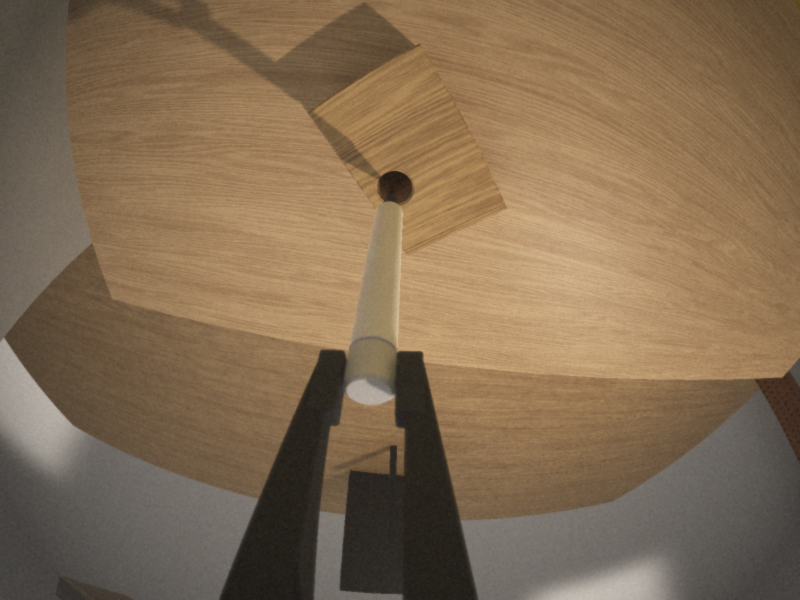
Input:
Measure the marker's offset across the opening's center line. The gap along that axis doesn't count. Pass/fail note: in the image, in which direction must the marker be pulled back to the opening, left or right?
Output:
Right
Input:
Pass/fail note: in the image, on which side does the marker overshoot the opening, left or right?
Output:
Left
